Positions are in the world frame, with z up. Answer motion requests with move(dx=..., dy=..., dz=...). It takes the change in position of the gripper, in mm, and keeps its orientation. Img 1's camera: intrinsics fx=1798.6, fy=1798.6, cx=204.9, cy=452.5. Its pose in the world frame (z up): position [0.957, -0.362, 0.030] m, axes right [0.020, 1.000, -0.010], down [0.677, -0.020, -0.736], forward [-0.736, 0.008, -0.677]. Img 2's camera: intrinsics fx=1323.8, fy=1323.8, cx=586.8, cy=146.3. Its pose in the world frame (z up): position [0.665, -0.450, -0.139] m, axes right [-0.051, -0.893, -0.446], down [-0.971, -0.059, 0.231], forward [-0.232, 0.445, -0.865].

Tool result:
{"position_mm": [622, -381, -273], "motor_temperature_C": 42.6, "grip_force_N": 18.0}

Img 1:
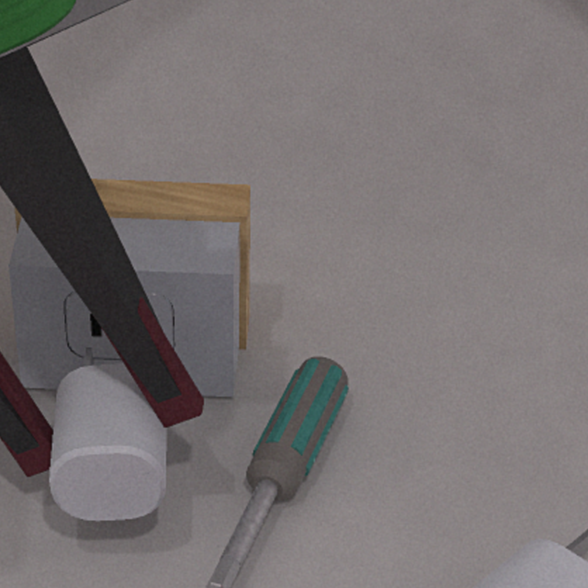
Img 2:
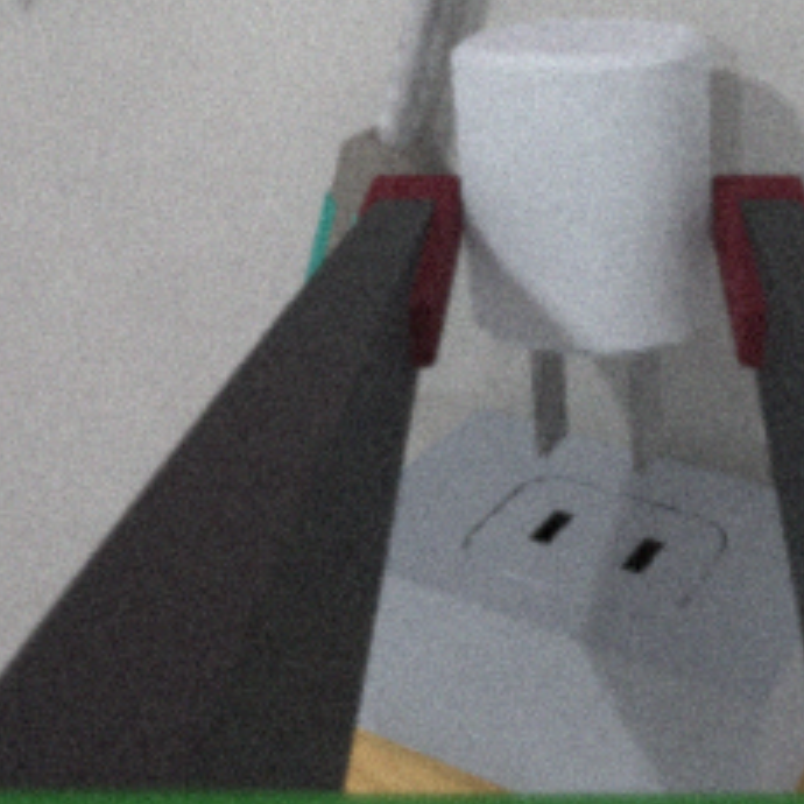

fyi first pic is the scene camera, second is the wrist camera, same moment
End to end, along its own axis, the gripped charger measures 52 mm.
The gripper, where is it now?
[622, -381, -273]

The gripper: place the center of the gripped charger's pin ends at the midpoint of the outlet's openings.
move(dx=-12, dy=1, dz=0)

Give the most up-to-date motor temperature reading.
42.6 C
